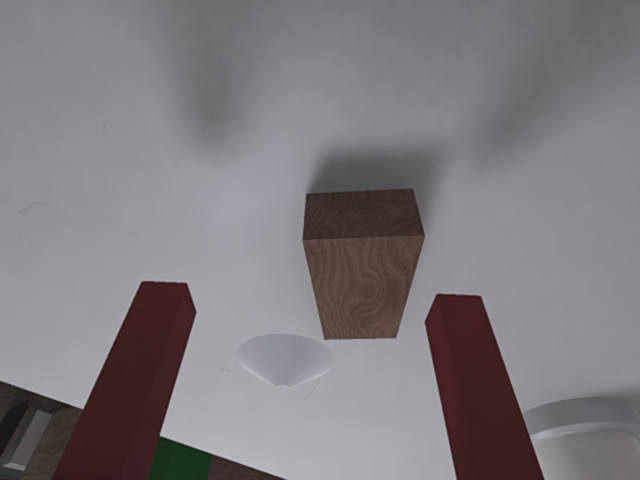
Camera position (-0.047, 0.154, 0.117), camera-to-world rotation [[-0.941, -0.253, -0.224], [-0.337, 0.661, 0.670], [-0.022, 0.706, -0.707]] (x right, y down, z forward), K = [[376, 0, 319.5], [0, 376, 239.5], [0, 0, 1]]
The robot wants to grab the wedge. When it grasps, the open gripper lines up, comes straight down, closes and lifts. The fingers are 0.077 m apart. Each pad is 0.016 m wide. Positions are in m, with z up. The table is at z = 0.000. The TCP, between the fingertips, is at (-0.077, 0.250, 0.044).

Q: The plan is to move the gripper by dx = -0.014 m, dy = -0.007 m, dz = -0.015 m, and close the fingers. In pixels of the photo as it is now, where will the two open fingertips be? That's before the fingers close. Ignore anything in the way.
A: (246, 259) and (466, 268)

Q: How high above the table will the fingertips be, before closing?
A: 0.030 m

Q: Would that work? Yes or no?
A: No

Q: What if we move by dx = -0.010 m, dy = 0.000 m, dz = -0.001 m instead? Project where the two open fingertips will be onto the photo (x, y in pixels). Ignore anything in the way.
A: (225, 301) and (456, 311)

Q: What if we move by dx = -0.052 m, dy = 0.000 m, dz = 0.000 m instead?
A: (341, 327) and (556, 336)

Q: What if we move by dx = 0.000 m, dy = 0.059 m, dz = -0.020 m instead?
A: (190, 331) and (354, 338)

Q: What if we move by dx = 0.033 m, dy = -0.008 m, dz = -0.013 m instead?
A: (100, 224) and (344, 235)
